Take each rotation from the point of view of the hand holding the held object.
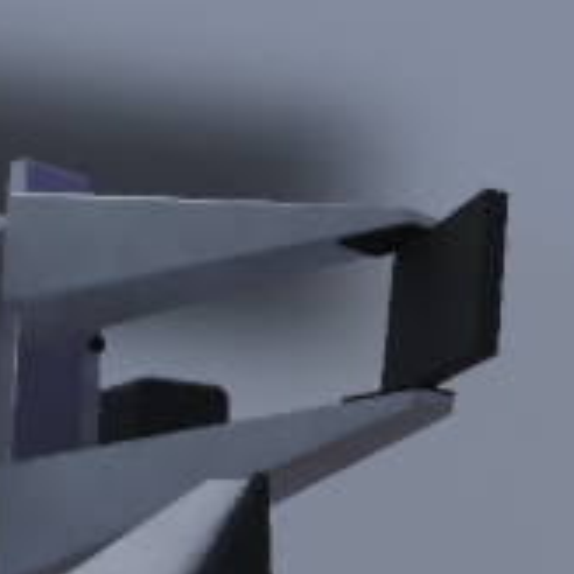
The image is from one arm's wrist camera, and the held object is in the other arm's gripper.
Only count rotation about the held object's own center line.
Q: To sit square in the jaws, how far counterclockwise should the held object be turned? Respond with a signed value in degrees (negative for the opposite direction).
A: -8.0
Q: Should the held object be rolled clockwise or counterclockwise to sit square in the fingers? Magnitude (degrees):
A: 8.0° clockwise
